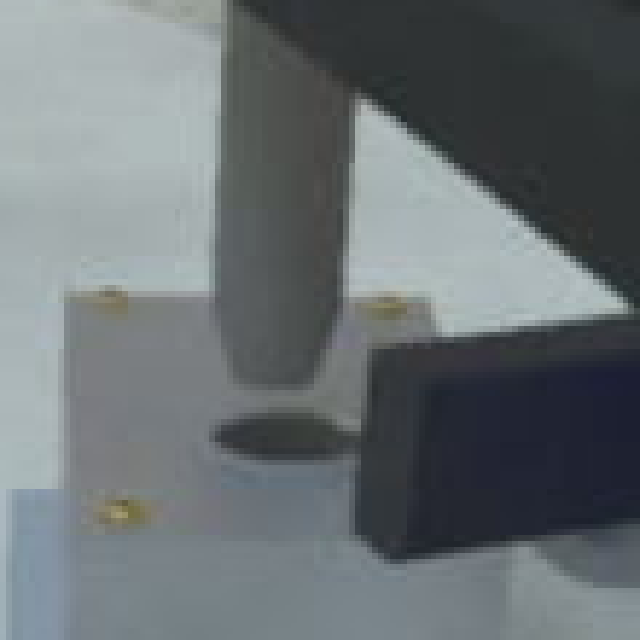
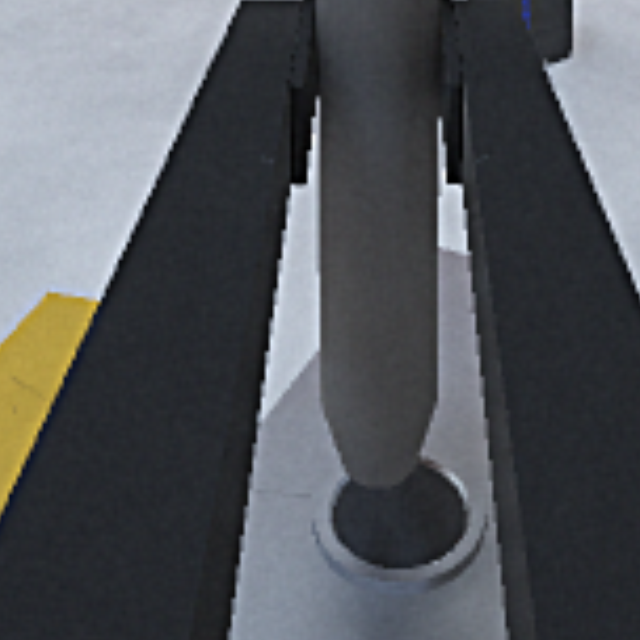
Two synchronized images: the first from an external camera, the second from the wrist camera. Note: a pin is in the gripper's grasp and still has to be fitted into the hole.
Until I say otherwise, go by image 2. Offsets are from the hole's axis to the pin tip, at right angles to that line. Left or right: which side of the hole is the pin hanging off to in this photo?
left
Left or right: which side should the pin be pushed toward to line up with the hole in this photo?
right
